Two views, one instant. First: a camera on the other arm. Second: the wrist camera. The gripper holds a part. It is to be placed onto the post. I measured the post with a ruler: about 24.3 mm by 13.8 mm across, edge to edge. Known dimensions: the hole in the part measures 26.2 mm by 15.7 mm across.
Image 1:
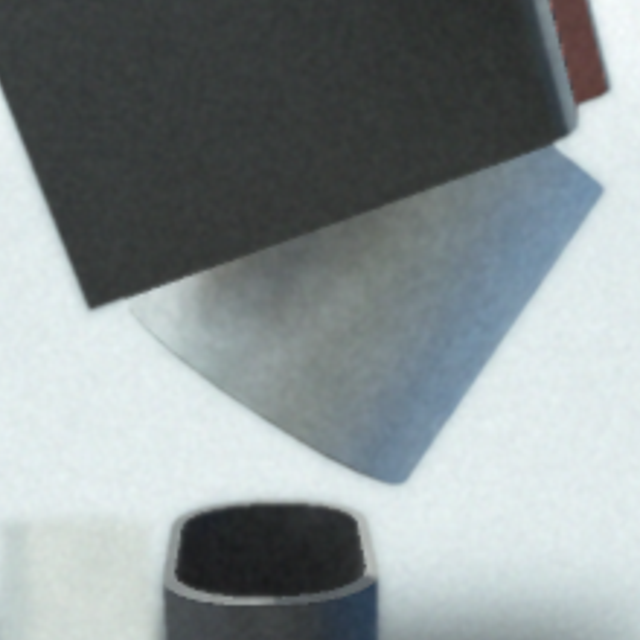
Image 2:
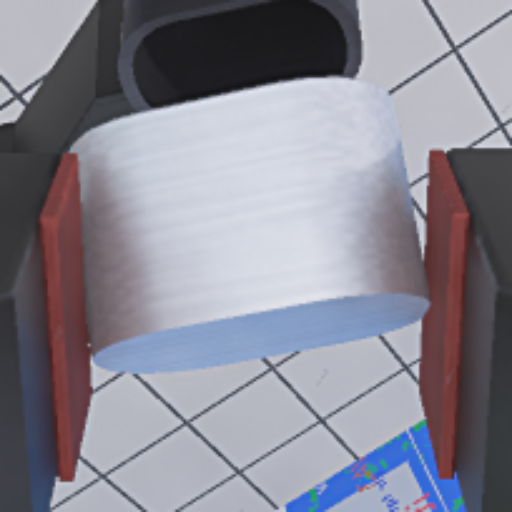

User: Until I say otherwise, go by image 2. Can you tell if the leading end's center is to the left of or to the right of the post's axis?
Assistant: Left
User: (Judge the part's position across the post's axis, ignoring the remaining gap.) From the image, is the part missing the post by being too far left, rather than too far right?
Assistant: Yes
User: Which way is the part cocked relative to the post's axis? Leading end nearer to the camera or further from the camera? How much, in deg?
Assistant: Nearer, 33°
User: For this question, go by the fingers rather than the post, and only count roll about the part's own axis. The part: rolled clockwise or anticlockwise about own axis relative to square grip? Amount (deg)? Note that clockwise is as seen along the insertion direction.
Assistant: Anticlockwise, 11°
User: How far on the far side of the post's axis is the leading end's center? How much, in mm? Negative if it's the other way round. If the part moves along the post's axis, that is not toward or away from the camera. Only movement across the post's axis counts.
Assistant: +0.2
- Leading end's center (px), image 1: (265, 373)
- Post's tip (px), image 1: (269, 545)
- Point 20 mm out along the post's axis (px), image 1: (261, 225)
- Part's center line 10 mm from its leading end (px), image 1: (355, 230)
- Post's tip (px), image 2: (239, 62)
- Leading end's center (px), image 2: (230, 132)
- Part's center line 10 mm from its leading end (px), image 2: (246, 235)
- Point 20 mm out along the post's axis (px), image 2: (239, 189)
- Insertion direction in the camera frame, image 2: [0.01, -0.66, 0.76]
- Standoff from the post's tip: 11.4 mm
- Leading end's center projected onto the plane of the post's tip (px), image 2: (231, 64)
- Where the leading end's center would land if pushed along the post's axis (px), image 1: (270, 549)
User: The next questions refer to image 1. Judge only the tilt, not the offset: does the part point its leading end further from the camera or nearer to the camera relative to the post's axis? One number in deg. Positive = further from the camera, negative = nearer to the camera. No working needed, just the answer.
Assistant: -1
